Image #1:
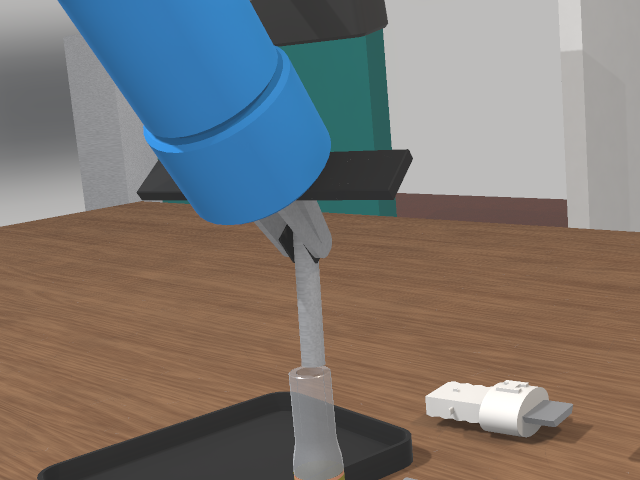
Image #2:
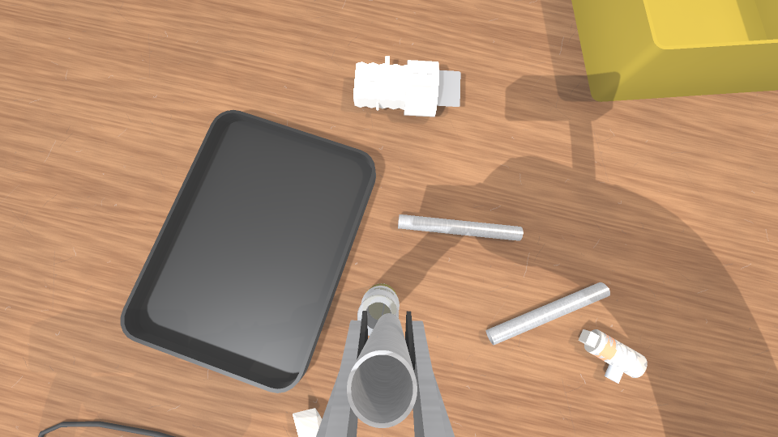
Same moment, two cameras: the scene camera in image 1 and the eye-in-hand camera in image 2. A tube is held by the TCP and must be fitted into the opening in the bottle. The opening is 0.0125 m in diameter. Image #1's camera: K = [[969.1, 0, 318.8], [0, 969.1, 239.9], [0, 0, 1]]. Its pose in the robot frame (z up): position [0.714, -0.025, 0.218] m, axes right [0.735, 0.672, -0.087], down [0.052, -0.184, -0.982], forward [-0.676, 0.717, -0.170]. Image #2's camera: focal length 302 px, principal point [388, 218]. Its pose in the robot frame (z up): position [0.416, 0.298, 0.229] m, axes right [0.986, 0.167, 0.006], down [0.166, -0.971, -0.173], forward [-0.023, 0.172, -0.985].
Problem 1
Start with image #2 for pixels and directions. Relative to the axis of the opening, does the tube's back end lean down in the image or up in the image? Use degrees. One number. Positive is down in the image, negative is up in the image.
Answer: -4.0
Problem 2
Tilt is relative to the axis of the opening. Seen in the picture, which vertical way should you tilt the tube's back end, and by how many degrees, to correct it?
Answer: Down, 4.0°
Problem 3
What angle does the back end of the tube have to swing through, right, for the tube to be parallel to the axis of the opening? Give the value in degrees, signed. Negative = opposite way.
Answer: 1.0
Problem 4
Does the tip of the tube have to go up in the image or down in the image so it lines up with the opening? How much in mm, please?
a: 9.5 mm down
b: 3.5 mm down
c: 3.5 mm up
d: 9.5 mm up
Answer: c
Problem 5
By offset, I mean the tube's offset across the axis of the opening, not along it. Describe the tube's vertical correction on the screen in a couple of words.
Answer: Move it up
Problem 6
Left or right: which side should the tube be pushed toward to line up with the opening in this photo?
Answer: left
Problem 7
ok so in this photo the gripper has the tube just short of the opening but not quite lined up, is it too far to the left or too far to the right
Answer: too far to the right
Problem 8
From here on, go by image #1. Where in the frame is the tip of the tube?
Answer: [313, 364]
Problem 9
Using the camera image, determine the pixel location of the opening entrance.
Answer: [309, 371]
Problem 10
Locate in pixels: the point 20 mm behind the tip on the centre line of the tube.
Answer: [310, 320]
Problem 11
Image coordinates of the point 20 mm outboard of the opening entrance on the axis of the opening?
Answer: [305, 328]
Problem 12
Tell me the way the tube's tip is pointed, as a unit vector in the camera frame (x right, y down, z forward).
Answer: [0.06, 0.99, 0.10]
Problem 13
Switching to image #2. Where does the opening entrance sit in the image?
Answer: [378, 316]
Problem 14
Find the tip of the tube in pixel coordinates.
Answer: [388, 325]
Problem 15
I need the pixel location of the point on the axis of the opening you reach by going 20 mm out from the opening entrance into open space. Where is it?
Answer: [376, 323]
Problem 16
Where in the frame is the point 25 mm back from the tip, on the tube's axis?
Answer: [388, 332]
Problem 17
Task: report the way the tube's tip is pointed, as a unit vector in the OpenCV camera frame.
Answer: [0.01, 0.24, 0.97]
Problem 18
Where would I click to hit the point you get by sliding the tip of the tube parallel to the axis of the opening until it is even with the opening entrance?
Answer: [388, 324]
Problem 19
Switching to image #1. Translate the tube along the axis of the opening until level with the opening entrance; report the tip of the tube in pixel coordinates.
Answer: [314, 374]
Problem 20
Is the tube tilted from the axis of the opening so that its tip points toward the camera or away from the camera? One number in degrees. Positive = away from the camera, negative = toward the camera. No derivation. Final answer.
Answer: -3.8
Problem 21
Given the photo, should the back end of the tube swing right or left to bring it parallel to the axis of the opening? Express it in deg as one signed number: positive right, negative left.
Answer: -1.5
